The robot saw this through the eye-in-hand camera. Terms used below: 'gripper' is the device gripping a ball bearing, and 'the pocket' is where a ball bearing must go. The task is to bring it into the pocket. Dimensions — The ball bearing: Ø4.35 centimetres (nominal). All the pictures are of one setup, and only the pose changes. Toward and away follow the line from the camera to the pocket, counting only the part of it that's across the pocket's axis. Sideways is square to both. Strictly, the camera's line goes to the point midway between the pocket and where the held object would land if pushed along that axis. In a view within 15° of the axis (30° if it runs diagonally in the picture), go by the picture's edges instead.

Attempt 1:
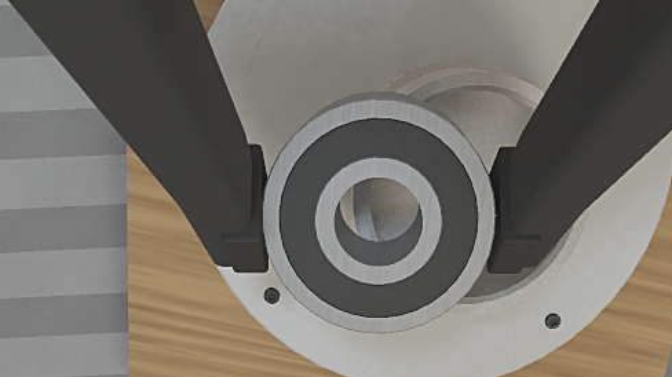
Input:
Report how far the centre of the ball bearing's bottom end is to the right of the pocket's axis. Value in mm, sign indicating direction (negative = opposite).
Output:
-20.1
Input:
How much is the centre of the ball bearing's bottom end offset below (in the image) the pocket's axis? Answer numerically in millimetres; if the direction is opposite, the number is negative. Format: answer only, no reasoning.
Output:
-0.4
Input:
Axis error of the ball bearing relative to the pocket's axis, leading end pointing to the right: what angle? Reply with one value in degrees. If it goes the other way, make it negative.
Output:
+3
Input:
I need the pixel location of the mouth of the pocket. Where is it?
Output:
[472, 200]
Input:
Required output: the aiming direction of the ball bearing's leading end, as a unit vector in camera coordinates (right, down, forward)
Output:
[0.02, -0.40, 0.91]
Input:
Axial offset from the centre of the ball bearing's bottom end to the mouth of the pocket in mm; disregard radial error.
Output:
Can't tell exactly when looking along the axis: roughly 0 to 20 mm. A side view would settle it.

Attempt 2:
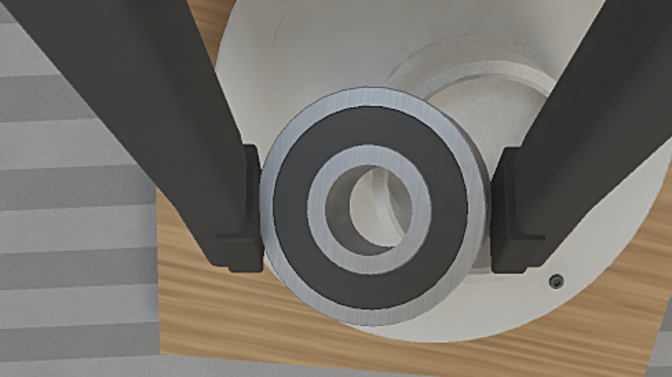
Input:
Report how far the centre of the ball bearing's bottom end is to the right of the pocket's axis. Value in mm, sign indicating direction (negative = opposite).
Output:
-21.4
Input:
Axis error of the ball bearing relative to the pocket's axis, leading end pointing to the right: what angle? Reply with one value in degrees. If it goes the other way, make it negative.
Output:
+7
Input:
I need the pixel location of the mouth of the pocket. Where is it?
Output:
[483, 180]
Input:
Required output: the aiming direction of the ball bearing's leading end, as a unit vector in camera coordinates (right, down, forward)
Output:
[0.19, -0.26, 0.95]
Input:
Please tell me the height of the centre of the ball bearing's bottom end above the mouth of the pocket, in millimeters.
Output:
17.1 mm

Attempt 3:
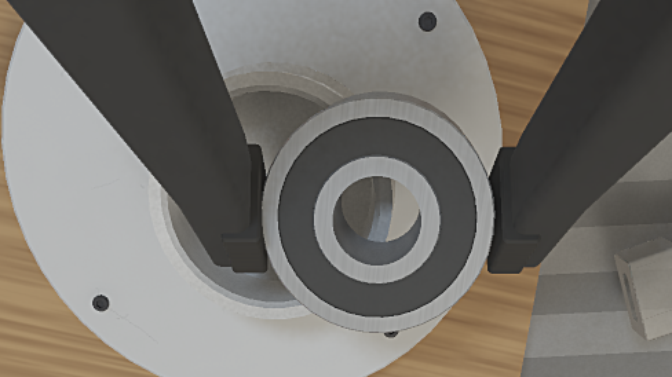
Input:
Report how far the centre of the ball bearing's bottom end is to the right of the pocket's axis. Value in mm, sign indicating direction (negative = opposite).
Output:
+22.9
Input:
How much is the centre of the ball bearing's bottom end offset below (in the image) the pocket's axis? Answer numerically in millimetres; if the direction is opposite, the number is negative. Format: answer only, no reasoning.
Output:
-0.1
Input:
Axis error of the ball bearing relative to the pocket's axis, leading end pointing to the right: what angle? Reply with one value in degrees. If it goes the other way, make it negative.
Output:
+5
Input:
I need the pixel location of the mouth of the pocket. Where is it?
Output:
[271, 202]
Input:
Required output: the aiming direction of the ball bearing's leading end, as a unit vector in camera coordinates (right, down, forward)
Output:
[0.05, -0.39, 0.92]
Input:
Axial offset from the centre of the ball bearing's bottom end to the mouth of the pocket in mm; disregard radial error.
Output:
Can't tell exactly when looking along the axis: roughly 0 to 18 mm. A side view would settle it.

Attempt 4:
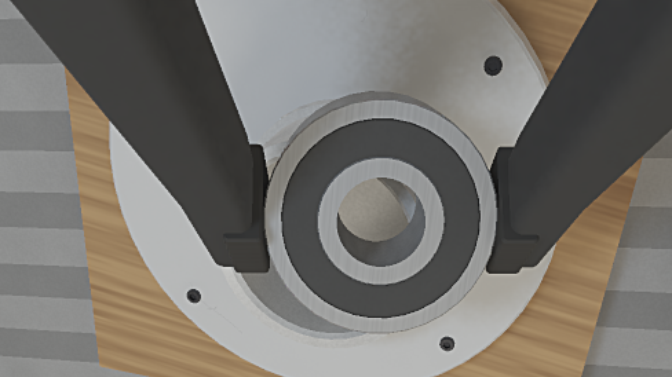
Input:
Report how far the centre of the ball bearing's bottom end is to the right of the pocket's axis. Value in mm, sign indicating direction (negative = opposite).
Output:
+14.7
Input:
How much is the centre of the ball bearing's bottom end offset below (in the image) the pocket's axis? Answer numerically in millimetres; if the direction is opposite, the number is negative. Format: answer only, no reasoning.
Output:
-15.4
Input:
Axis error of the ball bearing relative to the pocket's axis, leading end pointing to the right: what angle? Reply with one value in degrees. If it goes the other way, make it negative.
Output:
-14
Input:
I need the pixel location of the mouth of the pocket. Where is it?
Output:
[319, 251]
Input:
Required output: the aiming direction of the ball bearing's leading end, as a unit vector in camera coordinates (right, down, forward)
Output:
[-0.03, -0.41, 0.91]
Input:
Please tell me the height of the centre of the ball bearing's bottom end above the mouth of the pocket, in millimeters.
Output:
7.1 mm

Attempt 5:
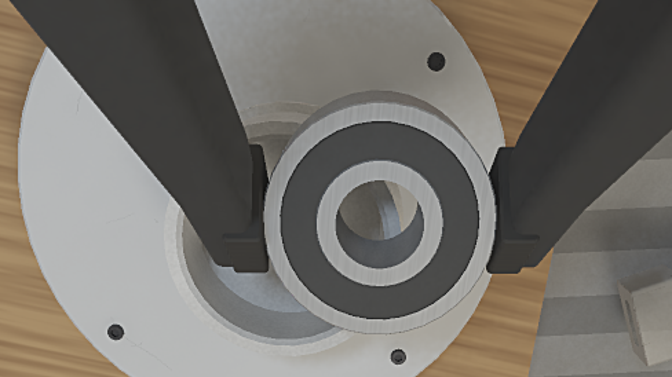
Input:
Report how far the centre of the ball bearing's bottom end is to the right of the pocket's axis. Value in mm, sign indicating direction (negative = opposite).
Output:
+20.2
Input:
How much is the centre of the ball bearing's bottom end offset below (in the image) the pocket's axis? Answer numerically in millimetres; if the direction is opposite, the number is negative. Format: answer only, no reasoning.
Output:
-9.8
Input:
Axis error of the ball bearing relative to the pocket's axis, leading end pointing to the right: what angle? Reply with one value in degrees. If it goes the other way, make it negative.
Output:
+2
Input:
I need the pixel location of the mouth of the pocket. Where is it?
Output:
[283, 245]
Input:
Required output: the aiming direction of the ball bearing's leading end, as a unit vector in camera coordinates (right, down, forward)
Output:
[-0.01, -0.43, 0.90]
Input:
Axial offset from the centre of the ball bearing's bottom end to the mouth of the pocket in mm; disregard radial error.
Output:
Can't tell exactly when looking along the axis: roughly 0 to 19 mm. A side view would settle it.

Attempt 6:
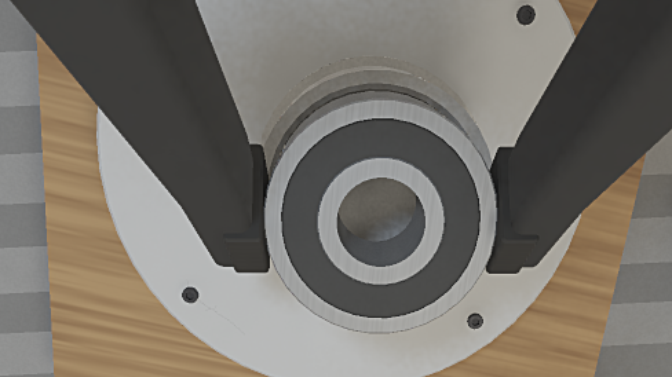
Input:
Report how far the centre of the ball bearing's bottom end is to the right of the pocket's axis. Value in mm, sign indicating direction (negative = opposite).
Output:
0.0
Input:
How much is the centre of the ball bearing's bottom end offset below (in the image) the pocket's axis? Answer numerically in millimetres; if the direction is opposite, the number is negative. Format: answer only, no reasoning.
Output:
0.0
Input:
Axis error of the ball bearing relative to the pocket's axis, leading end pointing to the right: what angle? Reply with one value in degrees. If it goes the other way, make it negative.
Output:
0
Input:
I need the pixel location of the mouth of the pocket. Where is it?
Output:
[375, 199]
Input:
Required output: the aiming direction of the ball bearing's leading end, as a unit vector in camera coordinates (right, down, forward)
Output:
[-0.03, -0.41, 0.91]
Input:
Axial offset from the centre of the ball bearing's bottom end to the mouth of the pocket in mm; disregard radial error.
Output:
Can't tell exactly when looking along the axis: roughly 0 to 19 mm. A side view would settle it.

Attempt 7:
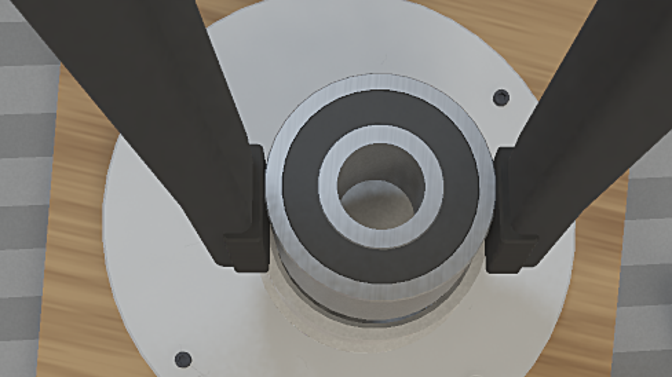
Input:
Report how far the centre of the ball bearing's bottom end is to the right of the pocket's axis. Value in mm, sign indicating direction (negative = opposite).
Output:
-0.1
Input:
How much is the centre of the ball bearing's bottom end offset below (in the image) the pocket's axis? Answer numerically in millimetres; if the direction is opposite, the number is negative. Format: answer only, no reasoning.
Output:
0.0
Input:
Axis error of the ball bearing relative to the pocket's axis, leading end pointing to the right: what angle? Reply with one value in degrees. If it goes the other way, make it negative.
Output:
+1
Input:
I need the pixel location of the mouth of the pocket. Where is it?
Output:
[374, 222]
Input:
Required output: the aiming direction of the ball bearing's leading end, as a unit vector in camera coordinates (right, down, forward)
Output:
[-0.04, 0.06, 1.00]
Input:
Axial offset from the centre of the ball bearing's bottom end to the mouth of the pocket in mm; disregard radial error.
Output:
Can't tell exactly when looking along the axis: roughly 2 to 21 mm. A side view would settle it.

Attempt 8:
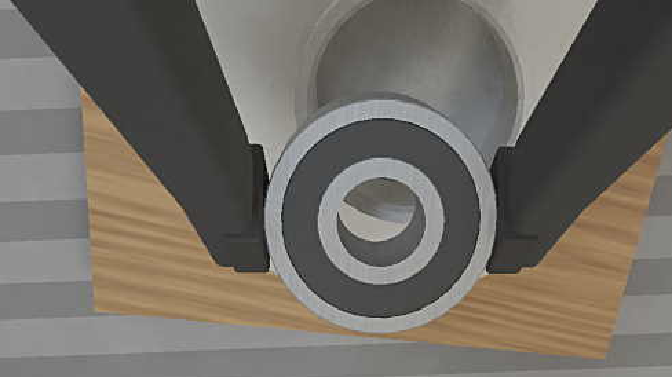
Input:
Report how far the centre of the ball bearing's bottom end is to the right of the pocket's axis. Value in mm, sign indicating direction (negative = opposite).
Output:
-8.4
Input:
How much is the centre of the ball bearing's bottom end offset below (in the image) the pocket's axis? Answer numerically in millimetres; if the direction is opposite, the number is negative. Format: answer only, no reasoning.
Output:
+16.9
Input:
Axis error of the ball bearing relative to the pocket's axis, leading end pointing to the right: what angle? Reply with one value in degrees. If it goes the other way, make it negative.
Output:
-1
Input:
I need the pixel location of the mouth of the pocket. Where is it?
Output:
[415, 106]
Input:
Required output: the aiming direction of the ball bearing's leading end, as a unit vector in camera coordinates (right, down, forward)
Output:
[-0.03, -0.41, 0.91]
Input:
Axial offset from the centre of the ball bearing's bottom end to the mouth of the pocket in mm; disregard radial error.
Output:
Can't tell exactly when looking along the axis: roughly 9 to 29 mm. A side view would settle it.
